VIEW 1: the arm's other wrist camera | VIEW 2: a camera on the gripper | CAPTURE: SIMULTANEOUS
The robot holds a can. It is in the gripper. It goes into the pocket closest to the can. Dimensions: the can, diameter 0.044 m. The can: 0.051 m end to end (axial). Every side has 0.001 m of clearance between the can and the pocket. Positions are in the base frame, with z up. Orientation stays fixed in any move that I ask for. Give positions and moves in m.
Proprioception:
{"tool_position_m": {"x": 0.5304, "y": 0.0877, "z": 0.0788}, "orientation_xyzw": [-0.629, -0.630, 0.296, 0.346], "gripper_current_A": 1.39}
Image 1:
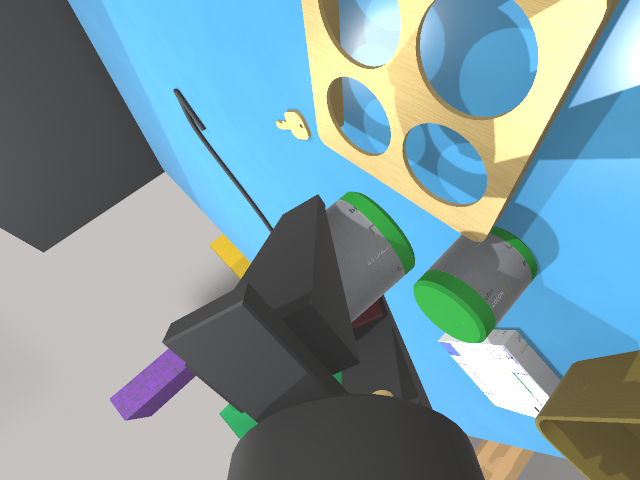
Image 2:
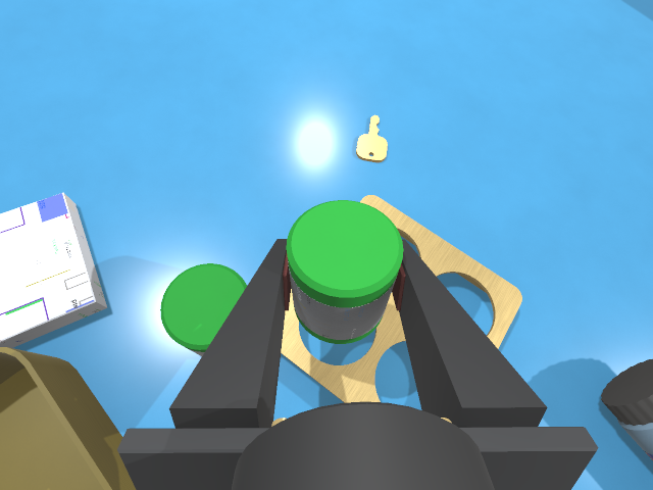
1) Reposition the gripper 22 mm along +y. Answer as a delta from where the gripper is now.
{"x": 0.0000, "y": 0.0220, "z": 0.0000}
